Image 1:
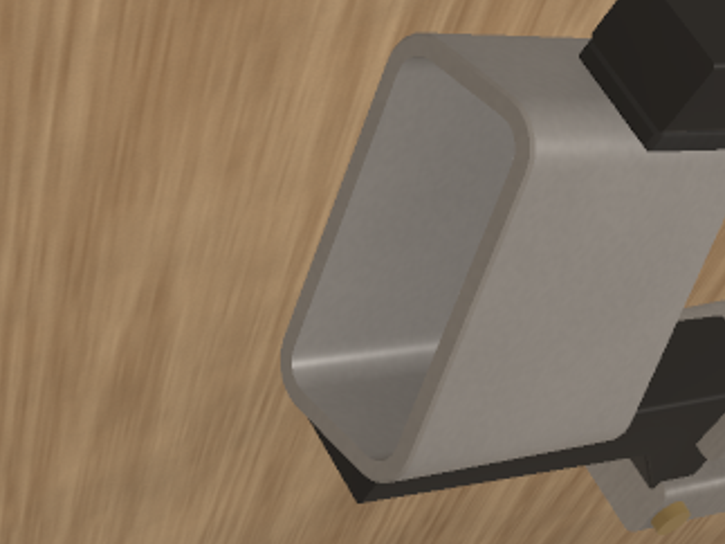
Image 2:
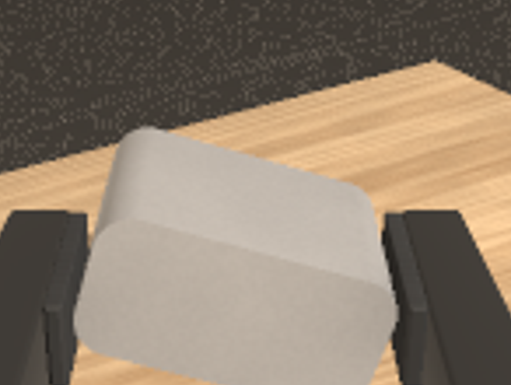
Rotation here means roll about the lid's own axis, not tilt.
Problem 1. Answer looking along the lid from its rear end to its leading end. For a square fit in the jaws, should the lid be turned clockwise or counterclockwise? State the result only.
Counterclockwise
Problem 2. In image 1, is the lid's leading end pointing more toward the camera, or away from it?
Toward
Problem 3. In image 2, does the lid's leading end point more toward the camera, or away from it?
Away
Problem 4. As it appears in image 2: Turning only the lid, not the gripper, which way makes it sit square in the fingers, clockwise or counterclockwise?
Counterclockwise
